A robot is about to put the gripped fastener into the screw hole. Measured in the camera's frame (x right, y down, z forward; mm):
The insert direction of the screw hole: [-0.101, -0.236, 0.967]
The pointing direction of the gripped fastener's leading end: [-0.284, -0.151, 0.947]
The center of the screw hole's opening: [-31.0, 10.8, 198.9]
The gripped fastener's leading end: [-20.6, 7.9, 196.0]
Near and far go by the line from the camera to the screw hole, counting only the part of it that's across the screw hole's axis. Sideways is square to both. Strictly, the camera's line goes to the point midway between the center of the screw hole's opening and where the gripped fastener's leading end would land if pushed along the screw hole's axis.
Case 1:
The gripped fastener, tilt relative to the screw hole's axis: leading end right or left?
Left

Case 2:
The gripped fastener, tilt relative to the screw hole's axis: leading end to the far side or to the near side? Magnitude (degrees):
Far side, 6°

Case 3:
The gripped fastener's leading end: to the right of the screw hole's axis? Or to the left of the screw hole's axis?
Right

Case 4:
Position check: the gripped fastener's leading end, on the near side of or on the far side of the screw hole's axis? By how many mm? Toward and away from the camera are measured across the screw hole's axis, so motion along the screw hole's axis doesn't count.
Near side, 4.7 mm
